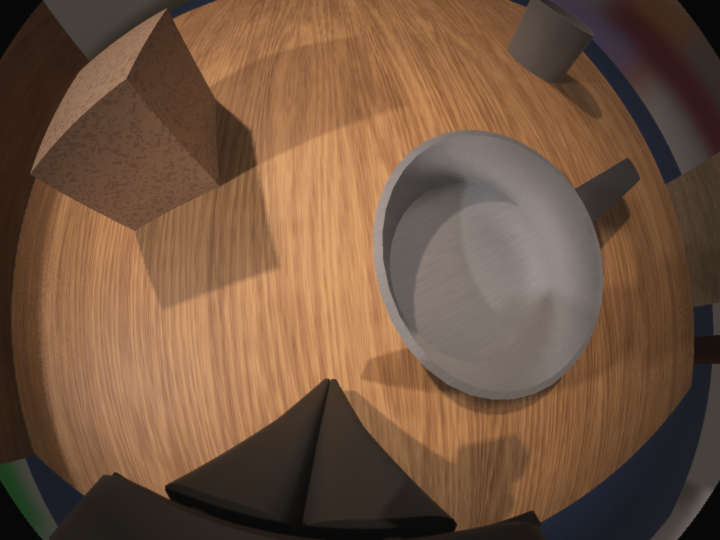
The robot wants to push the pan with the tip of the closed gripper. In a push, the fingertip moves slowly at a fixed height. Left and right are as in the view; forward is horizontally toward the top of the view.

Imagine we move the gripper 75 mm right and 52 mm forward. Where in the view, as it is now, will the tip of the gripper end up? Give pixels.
(483, 272)

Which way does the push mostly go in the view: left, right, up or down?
right

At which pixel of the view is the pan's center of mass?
(506, 253)

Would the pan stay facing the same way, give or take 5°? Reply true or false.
true

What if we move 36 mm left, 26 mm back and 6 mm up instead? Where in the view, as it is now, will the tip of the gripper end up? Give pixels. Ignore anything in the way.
(253, 435)

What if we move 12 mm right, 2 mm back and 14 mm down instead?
(357, 383)
